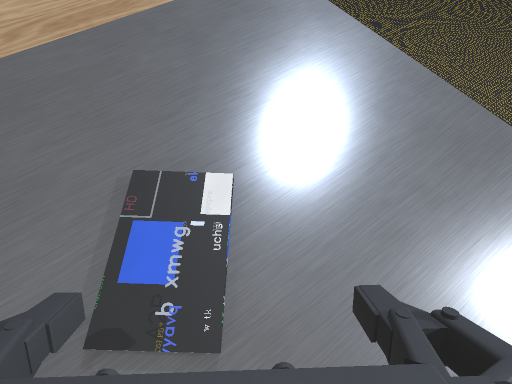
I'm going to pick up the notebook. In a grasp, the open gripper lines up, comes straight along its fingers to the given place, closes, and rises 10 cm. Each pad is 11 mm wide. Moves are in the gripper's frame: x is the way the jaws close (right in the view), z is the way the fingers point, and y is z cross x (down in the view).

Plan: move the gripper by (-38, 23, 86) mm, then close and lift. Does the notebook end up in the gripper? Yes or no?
Yes

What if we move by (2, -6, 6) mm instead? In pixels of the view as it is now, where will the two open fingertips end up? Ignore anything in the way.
(96, 282) and (352, 276)

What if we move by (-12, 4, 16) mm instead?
(78, 292) and (311, 286)

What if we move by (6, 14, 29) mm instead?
(134, 294) and (341, 288)

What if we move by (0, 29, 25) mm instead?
(121, 326) and (329, 320)

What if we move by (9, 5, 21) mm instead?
(131, 286) and (353, 281)

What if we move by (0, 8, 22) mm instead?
(114, 291) and (333, 286)
